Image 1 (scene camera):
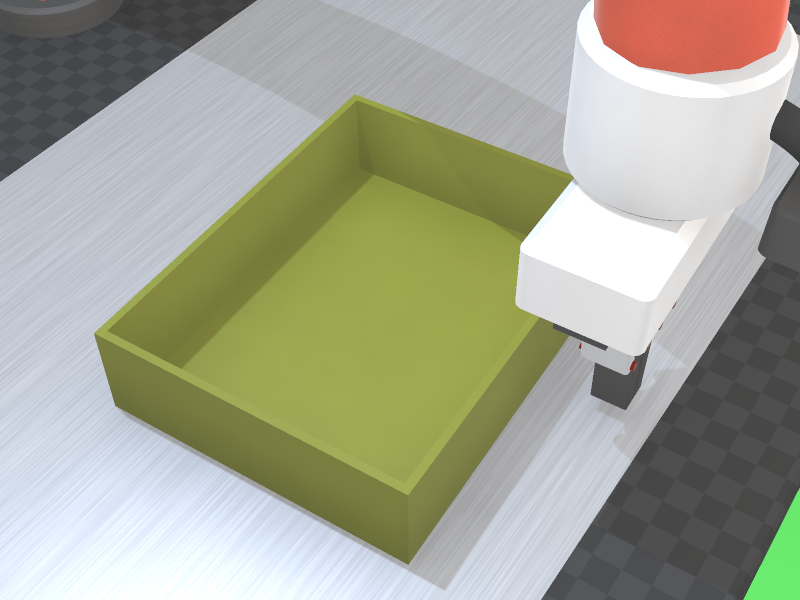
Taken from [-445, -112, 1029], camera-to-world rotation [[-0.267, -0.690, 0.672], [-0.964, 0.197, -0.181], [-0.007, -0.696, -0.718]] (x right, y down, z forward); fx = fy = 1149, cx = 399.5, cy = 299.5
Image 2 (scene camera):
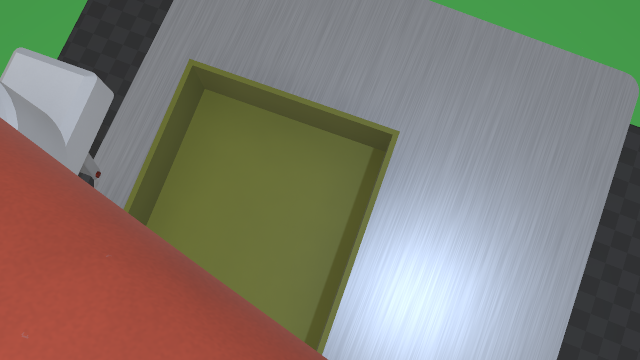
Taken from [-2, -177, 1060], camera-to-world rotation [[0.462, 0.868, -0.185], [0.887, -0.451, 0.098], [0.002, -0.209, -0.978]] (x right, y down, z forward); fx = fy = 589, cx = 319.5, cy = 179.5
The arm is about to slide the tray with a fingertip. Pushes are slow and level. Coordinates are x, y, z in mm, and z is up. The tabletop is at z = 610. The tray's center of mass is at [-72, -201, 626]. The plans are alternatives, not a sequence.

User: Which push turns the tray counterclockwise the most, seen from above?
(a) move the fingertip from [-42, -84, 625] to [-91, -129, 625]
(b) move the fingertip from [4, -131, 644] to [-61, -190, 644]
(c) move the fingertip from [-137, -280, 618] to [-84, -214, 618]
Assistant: (a)

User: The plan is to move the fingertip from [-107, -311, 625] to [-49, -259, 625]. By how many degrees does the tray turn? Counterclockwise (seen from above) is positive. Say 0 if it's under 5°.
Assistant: 20

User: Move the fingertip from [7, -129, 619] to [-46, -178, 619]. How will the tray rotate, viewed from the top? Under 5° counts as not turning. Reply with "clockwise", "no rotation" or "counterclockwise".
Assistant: no rotation

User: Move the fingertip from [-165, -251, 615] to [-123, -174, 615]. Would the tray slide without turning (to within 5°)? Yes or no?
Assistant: No

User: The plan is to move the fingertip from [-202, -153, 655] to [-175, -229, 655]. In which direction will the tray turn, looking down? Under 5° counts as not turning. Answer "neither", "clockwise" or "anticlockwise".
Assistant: anticlockwise
